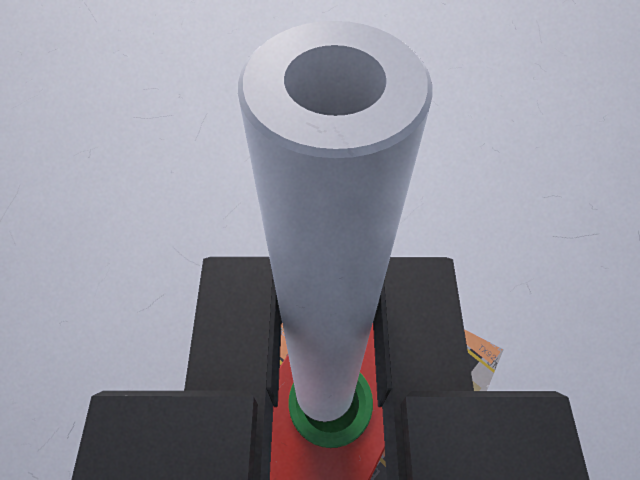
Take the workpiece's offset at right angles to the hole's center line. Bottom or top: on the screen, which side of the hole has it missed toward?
top

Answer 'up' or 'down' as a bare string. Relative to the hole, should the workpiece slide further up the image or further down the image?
down

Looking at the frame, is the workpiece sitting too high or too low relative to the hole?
Too high

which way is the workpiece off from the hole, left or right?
left

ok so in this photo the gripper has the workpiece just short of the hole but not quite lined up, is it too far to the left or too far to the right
too far to the left

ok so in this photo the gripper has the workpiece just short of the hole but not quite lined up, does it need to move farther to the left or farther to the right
farther to the right
